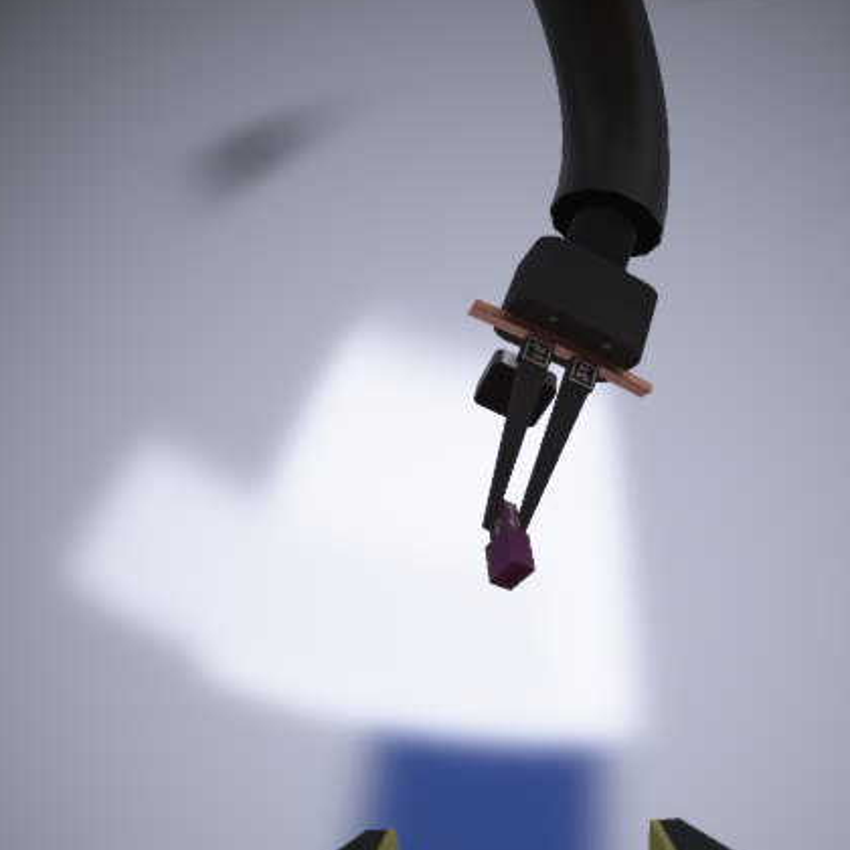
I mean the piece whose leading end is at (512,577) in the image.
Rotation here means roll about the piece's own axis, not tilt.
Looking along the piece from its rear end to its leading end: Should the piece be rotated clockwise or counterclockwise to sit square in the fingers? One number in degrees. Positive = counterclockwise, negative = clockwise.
-11.9

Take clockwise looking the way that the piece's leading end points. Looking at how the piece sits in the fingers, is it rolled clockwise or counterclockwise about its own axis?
counterclockwise

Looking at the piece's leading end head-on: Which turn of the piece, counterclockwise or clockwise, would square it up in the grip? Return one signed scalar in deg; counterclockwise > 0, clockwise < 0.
11.9
